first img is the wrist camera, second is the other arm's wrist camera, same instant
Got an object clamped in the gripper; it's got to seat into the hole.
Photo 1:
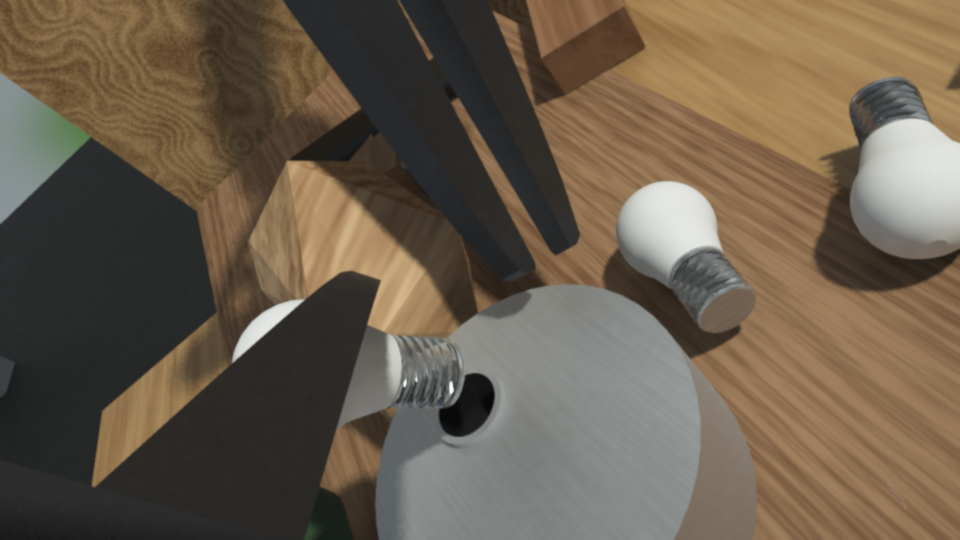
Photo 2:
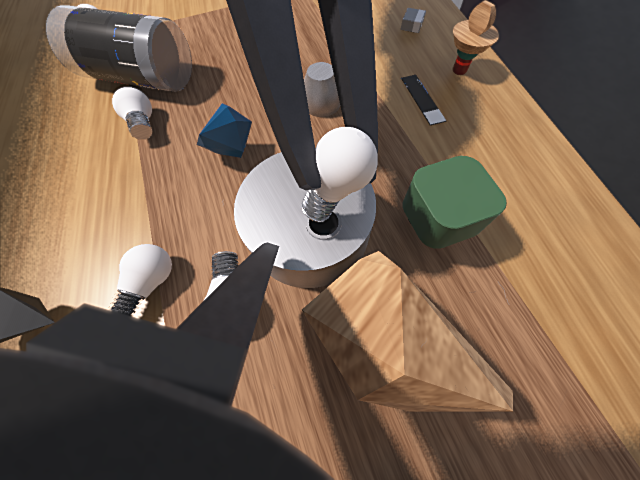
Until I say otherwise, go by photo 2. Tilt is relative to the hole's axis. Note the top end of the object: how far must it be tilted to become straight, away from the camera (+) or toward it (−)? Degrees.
-11°
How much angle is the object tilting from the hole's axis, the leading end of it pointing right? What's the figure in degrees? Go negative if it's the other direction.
-26
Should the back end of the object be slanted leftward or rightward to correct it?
It should be slanted leftward.
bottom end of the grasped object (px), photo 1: (447, 372)
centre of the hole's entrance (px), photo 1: (466, 404)
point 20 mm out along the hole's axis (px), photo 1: (418, 370)
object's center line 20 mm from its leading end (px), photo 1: (371, 370)
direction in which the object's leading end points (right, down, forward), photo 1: [0.82, 0.11, 0.56]
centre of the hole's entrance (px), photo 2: (323, 222)
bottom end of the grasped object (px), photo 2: (314, 210)
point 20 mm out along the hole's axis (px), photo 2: (322, 204)
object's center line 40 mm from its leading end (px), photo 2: (349, 153)
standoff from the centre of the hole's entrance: 14.3 mm
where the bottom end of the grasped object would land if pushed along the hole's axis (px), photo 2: (316, 222)
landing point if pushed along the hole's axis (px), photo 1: (480, 397)
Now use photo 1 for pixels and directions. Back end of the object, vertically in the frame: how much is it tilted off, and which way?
28°, down
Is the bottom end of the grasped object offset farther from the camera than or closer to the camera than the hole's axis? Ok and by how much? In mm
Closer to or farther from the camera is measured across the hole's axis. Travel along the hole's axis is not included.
closer, 2.6 mm
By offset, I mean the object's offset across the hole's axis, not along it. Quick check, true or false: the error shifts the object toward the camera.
True
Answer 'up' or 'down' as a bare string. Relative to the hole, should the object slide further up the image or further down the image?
down
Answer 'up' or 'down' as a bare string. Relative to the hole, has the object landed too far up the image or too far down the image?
up
